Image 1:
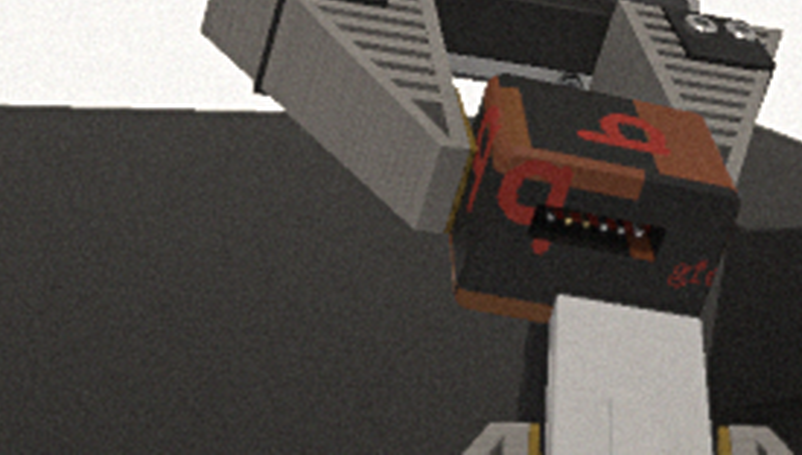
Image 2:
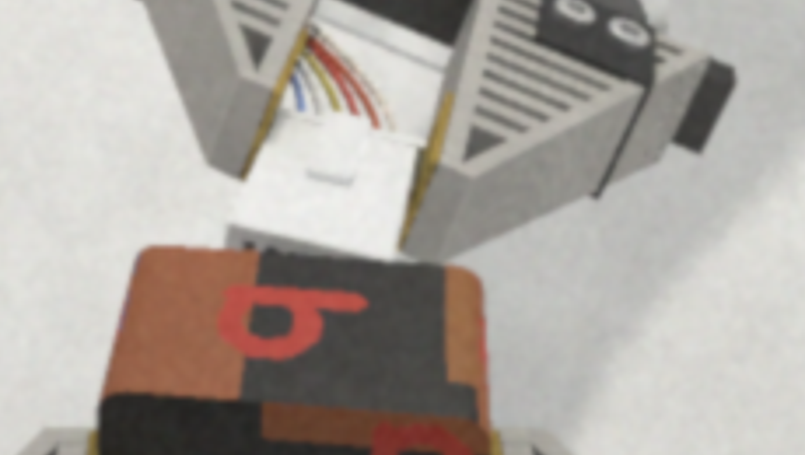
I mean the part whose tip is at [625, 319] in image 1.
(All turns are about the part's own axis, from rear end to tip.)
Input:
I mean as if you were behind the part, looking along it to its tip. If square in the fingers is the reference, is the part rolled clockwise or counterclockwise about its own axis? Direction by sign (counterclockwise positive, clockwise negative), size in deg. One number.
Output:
-12
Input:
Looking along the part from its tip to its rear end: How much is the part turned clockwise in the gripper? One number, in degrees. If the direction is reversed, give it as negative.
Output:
-12
